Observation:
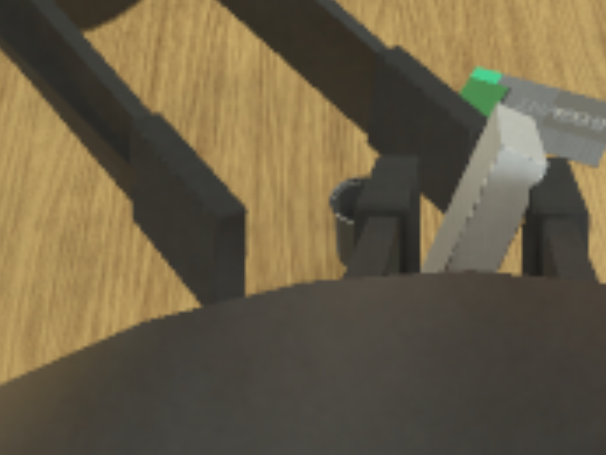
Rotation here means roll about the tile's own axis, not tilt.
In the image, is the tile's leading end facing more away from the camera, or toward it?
away
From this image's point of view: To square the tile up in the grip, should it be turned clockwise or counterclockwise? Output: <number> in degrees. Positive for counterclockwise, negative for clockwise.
23
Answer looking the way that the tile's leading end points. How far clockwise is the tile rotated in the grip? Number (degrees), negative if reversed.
23
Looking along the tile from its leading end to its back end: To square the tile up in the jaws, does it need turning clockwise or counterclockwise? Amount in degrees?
23° clockwise
